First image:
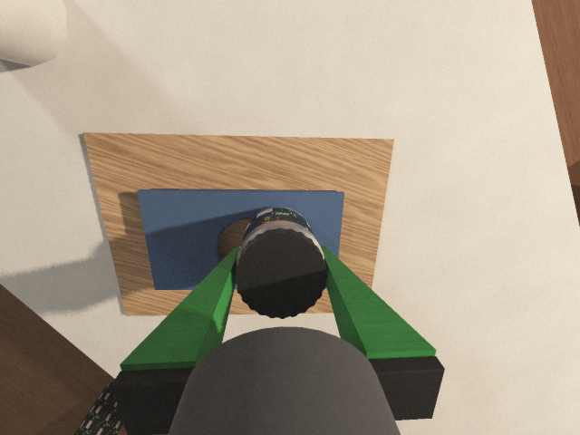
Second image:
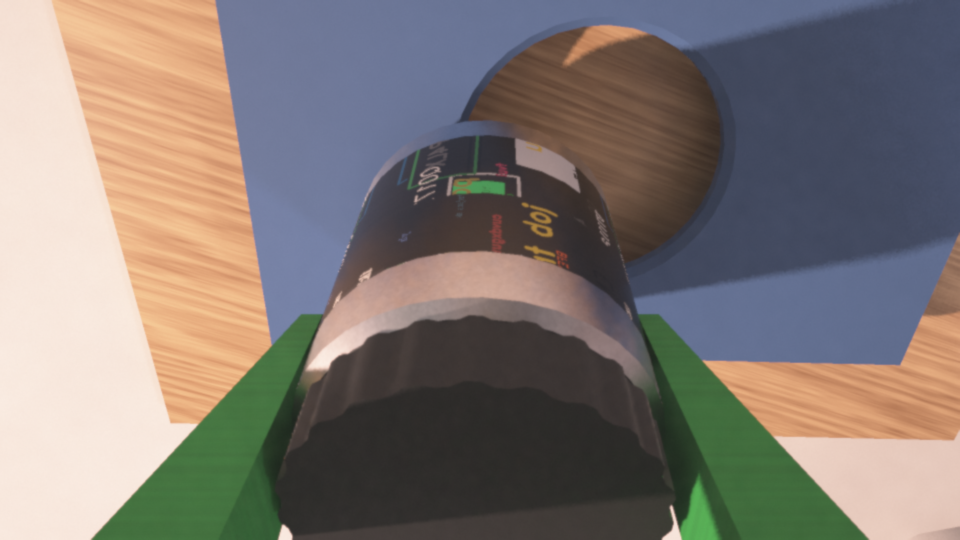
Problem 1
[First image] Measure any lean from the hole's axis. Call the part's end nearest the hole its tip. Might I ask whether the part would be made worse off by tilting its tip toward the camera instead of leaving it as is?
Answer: No
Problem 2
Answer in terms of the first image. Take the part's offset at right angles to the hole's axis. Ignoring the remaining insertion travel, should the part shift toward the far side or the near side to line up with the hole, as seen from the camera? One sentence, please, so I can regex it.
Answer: It should shift toward the far side.
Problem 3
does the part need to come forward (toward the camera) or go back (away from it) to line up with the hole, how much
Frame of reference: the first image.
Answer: back, 18.2 mm
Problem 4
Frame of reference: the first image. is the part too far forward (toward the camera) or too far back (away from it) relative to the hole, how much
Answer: too far forward, 18.2 mm
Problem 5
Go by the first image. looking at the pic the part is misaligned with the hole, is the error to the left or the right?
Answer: to the right
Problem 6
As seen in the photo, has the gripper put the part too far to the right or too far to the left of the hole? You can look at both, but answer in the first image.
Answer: It has put it too far to the right.
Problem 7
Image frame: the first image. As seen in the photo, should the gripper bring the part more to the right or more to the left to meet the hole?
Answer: It should bring it more to the left.
